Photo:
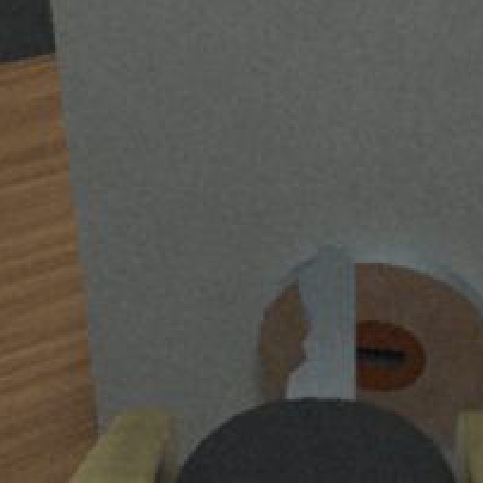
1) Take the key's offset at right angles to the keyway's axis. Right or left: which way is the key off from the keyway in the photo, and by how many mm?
Left, 8 mm

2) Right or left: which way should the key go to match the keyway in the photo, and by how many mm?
Right, 8 mm

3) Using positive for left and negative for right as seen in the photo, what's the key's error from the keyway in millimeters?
+8 mm

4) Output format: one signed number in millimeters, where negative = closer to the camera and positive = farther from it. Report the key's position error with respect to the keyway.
-23

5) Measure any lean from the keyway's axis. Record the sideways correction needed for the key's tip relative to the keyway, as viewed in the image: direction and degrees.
Right, 4°

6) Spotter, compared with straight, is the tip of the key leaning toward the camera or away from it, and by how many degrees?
Away from the camera, 7°

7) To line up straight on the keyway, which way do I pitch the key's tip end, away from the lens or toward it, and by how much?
Toward the lens, 7°

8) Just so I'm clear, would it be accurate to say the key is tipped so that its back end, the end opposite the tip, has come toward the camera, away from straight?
Yes
